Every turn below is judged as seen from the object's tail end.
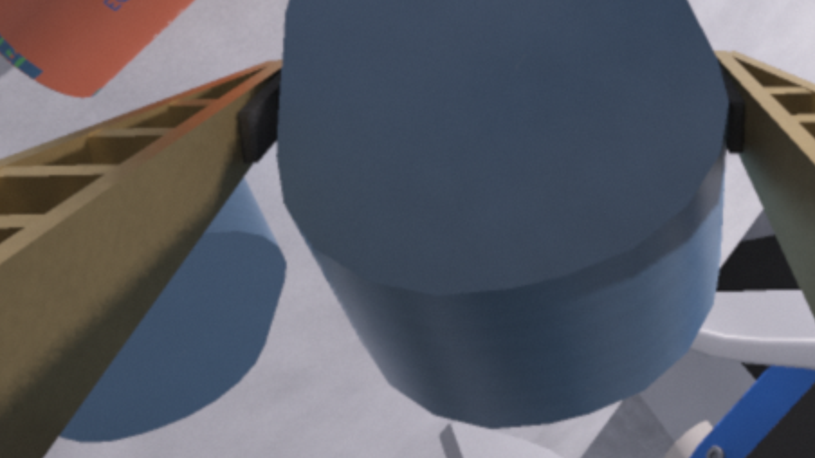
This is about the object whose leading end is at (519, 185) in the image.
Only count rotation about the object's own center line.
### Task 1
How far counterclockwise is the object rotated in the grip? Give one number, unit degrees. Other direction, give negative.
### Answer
11
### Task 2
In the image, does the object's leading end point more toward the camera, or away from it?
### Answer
away
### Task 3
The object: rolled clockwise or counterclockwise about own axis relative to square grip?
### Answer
counterclockwise
